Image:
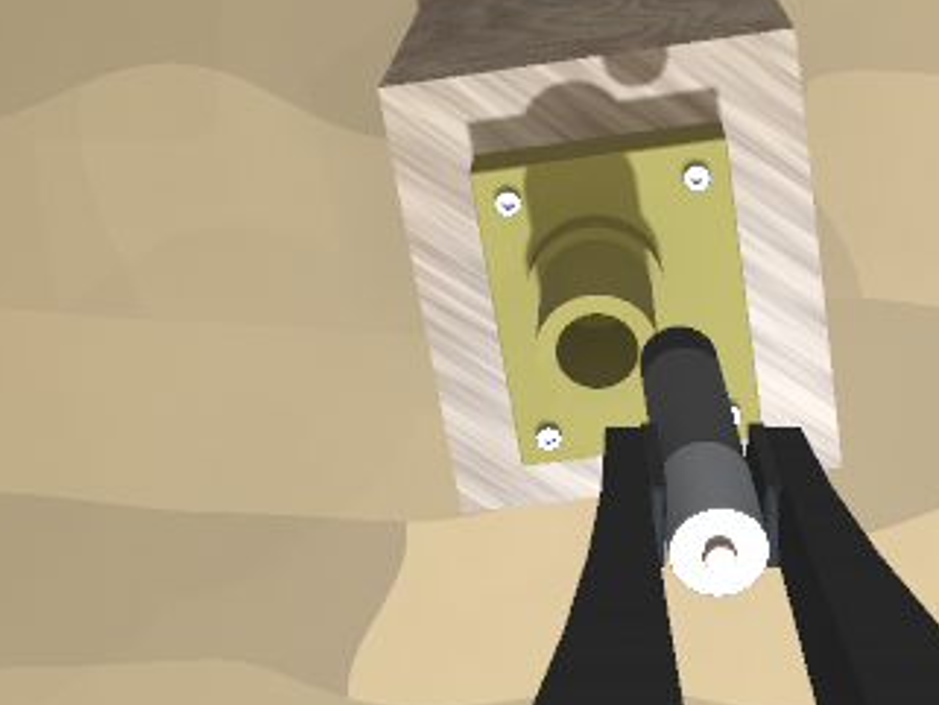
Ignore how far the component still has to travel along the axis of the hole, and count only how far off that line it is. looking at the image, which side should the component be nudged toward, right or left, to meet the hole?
left
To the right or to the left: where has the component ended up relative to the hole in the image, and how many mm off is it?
To the right, 11.2 mm
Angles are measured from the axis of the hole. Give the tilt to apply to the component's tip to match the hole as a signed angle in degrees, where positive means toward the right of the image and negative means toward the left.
+1.8°
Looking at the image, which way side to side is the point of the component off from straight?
Left
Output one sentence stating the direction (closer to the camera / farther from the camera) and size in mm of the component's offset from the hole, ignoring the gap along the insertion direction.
The component is 4.3 mm closer to the camera.
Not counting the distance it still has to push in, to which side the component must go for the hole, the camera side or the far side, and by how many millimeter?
To the far side, 4.3 mm.
